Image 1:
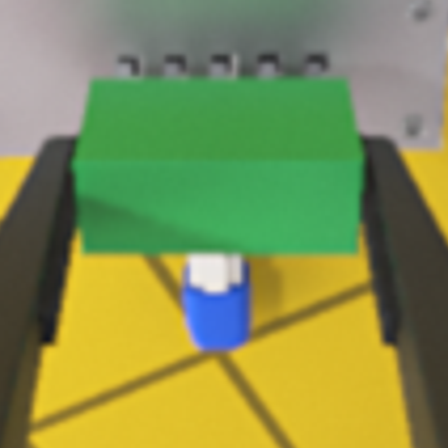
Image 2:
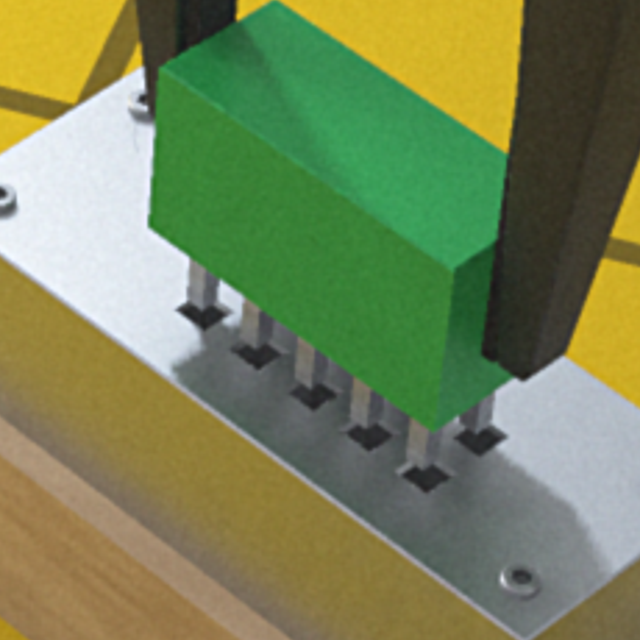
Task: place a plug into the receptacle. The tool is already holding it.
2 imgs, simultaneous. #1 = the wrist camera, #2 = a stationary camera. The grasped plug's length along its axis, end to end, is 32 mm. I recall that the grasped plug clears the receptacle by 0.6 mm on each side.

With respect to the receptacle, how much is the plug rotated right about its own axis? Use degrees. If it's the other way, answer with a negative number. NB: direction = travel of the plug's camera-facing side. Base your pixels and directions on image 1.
1
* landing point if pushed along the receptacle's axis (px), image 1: [219, 86]
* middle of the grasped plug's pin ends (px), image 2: [336, 360]
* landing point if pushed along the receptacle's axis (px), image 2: [335, 369]
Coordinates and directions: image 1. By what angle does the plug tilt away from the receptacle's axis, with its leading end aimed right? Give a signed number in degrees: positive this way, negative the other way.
1
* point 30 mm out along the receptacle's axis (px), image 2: [364, 162]
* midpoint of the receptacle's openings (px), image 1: [222, 86]
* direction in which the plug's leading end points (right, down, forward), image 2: [-0.01, 0.73, 0.68]
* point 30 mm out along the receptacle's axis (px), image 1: [226, 195]
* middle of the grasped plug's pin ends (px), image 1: [219, 90]
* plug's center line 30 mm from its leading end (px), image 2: [360, 146]
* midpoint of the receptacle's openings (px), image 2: [339, 372]
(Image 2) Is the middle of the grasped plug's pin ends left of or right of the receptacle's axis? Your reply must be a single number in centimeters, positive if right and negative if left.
0.0
